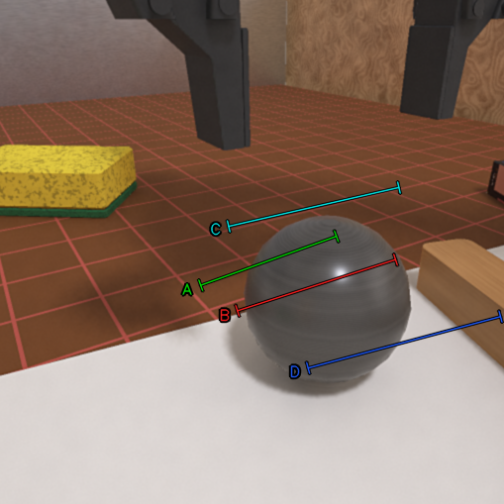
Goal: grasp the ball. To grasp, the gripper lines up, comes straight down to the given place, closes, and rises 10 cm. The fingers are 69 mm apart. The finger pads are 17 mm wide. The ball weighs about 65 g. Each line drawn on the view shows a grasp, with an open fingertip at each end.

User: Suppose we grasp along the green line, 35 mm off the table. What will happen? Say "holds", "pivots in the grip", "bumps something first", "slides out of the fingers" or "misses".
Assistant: slides out of the fingers
